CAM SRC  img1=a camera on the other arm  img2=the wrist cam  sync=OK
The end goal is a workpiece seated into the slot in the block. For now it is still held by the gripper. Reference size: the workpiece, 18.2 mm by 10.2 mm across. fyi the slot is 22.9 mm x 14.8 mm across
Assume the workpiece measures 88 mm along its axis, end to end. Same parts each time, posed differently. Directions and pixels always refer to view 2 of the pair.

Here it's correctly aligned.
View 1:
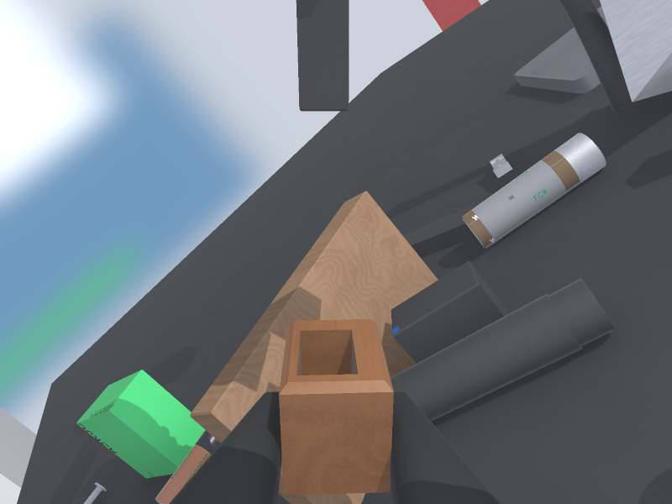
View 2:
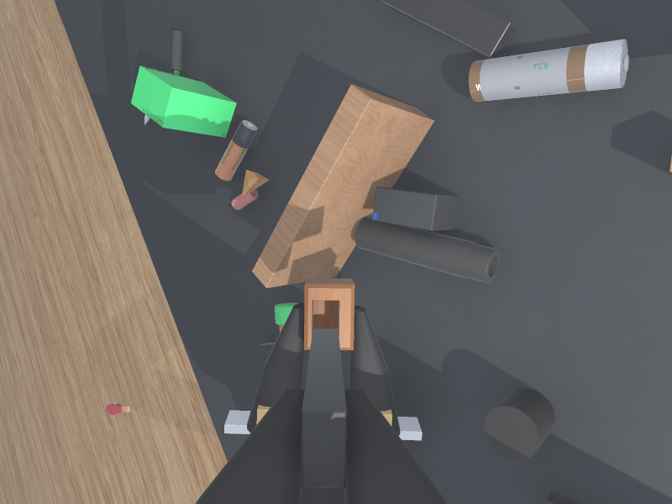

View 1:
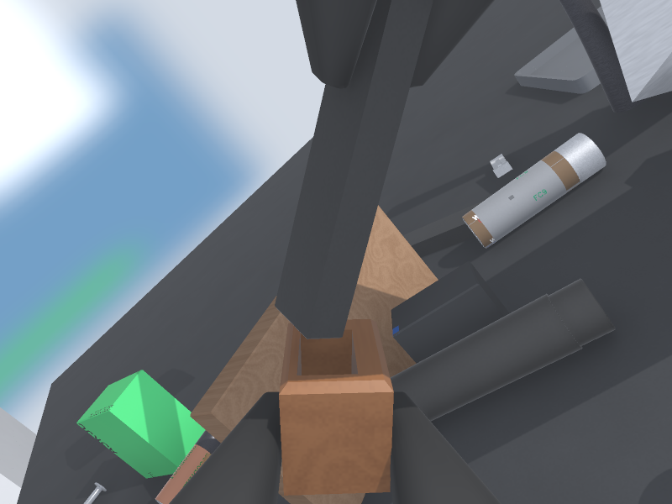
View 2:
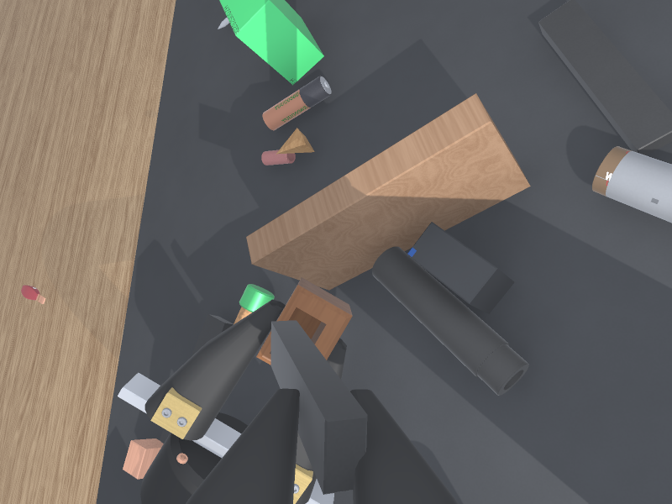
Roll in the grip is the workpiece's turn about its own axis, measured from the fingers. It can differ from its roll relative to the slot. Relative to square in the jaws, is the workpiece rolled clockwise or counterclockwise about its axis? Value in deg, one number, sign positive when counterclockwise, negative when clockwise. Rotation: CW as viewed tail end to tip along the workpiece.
0
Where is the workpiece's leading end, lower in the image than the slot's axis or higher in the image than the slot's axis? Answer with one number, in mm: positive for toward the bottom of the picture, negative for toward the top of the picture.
-0.7
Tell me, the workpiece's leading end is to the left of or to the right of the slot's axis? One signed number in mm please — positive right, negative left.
-5.3
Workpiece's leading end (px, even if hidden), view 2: (283, 342)
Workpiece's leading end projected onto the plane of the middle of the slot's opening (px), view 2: (285, 337)
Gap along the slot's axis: 9.4 mm

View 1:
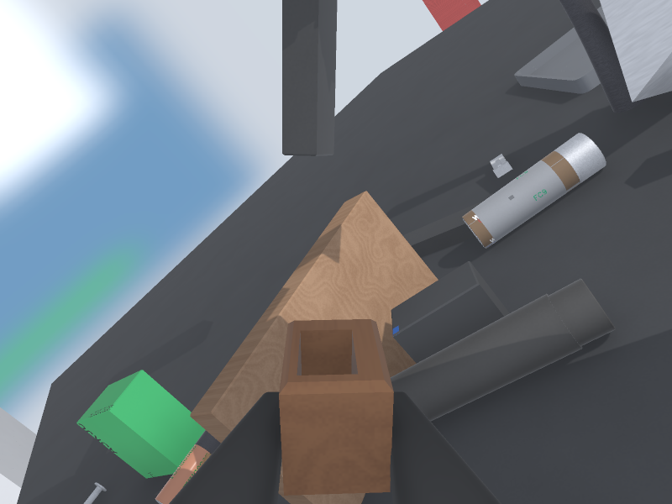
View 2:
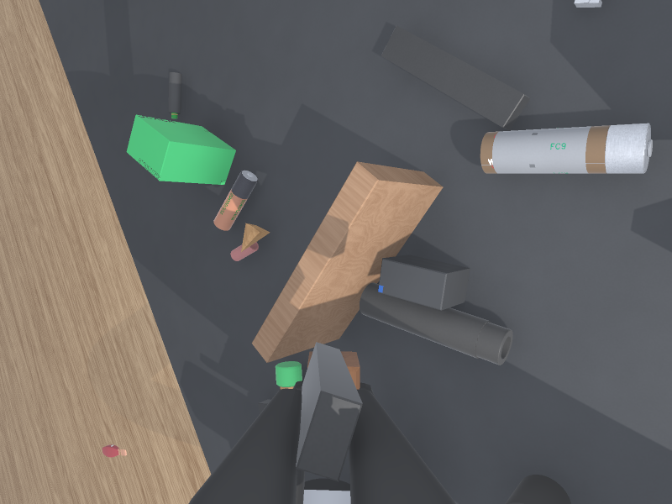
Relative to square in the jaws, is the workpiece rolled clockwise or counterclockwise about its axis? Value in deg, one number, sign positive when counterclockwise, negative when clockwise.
-17
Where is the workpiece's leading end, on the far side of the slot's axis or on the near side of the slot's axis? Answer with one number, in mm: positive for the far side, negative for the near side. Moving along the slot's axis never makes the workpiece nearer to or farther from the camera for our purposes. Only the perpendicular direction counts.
-34.0
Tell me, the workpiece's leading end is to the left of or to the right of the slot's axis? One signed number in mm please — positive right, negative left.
-3.9
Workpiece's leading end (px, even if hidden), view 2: (321, 366)
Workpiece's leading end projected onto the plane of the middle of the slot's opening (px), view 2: (322, 340)
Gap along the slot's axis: 46.7 mm

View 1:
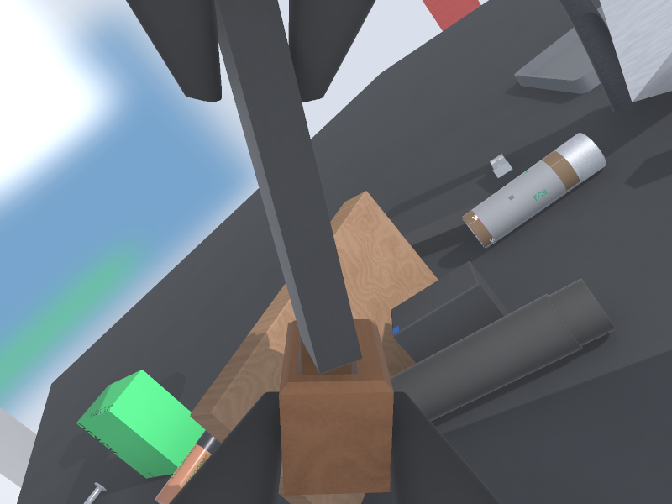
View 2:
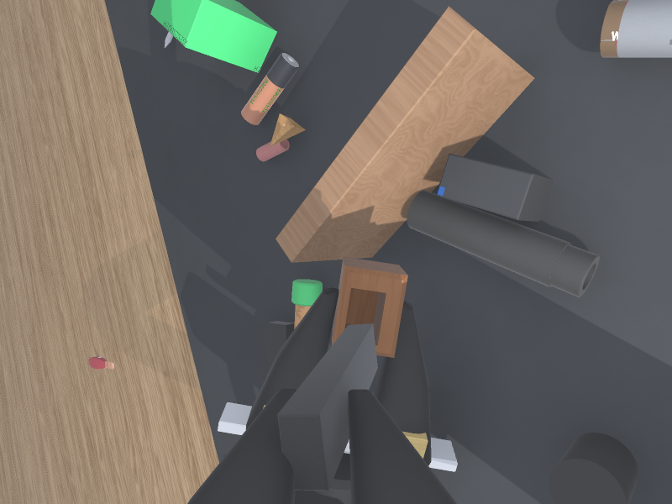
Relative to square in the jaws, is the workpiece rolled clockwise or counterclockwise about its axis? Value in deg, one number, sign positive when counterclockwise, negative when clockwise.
7
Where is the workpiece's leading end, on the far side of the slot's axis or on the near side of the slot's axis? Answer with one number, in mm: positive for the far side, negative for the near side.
10.1
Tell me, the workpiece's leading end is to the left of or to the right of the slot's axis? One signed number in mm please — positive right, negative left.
-2.8
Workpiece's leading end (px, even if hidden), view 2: (363, 345)
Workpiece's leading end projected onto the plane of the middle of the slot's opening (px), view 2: (362, 341)
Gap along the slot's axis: 6.3 mm

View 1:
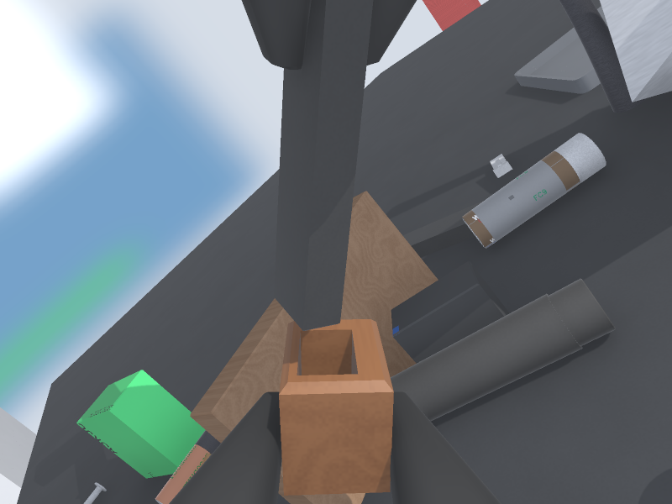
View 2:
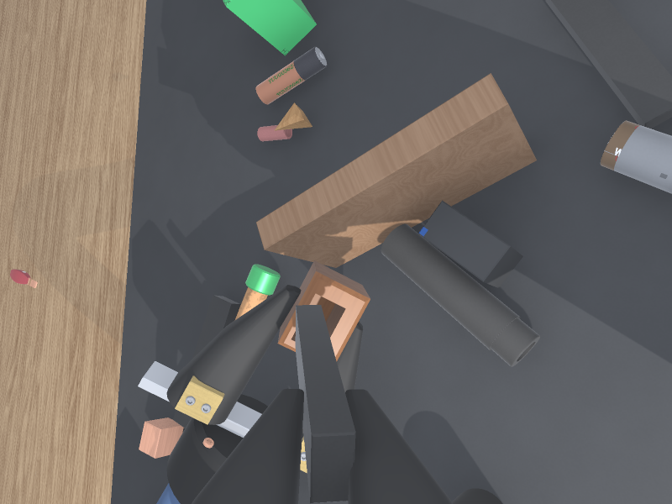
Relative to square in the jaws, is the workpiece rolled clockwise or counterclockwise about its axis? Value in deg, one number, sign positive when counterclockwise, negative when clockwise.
-1
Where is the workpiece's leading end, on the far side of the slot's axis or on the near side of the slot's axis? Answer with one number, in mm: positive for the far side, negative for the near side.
-3.0
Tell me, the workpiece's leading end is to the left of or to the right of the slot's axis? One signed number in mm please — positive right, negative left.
-4.4
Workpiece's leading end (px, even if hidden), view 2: (308, 325)
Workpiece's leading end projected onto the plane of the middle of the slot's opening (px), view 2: (307, 318)
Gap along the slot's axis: 11.5 mm
